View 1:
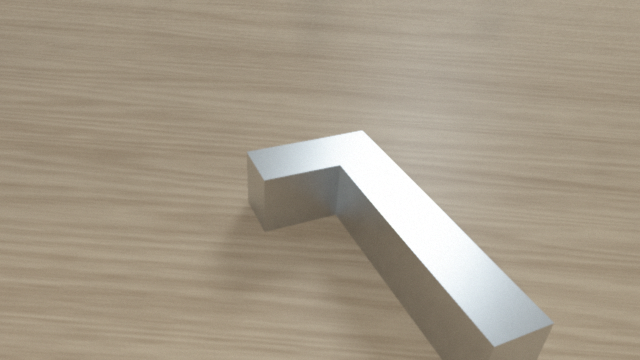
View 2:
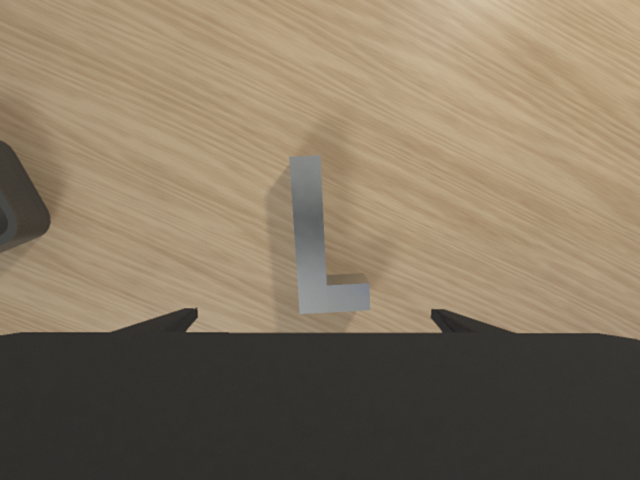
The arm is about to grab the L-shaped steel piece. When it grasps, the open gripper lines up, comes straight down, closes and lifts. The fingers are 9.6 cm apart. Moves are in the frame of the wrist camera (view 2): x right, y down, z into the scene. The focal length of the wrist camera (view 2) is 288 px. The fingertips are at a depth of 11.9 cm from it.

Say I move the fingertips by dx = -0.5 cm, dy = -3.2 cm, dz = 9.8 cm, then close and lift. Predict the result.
It's held firmly, and lifts cleanly.

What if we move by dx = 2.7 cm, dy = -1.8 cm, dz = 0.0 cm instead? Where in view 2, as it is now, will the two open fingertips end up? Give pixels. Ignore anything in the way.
(263, 268) and (495, 269)

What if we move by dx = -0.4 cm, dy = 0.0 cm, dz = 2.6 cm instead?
(212, 299) and (403, 300)
